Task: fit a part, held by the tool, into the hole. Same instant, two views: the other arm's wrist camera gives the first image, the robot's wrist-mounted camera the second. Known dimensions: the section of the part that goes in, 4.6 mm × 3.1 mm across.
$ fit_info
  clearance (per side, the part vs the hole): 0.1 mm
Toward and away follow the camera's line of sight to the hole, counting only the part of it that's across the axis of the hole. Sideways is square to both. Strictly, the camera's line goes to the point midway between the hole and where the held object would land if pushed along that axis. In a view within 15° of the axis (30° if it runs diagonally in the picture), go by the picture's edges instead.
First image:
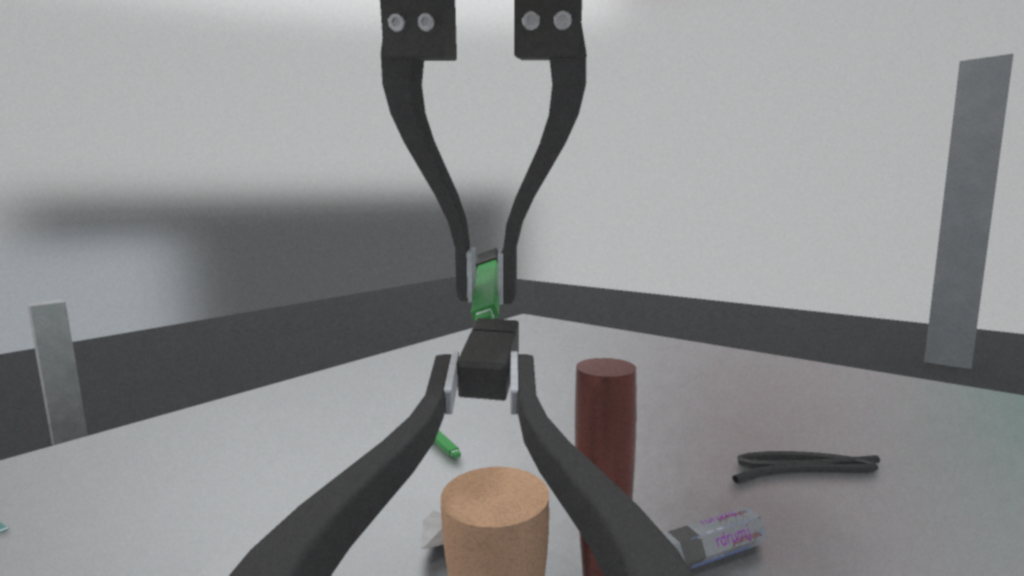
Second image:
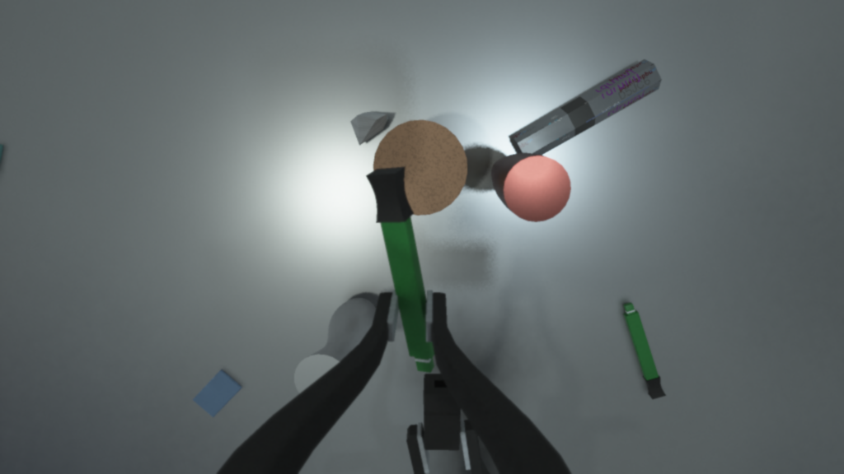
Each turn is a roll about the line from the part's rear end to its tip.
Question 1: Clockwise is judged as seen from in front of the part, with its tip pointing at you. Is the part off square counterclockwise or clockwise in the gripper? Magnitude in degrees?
20° counterclockwise
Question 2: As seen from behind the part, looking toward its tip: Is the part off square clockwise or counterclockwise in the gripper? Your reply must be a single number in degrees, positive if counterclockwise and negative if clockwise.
-20
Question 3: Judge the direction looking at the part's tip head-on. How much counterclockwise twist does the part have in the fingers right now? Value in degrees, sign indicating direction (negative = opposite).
+20
